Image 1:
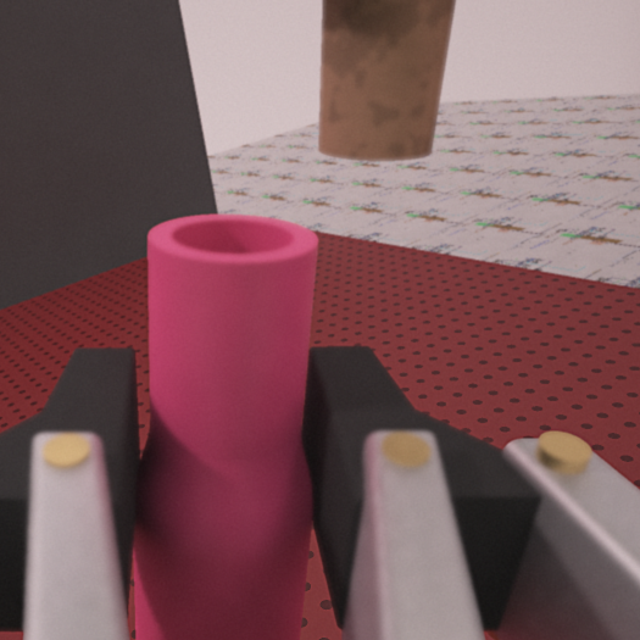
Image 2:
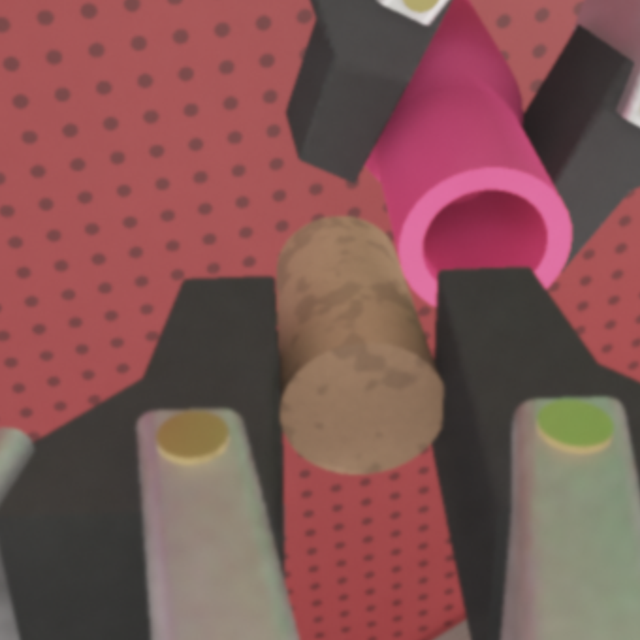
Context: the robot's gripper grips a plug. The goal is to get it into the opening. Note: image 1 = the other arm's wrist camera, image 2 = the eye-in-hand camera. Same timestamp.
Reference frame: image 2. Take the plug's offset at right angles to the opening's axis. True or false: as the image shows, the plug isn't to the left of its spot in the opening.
False
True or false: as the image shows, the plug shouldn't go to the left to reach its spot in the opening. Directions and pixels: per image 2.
True
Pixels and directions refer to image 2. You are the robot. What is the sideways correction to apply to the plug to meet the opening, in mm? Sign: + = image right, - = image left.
+15.4 mm
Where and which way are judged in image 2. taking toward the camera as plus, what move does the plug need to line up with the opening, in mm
-6.7 mm
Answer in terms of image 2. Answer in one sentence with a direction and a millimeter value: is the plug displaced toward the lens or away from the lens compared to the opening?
It is displaced 6.7 mm toward the lens.
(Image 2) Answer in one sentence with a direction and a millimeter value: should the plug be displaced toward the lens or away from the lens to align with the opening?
It should be displaced 6.7 mm away from the lens.
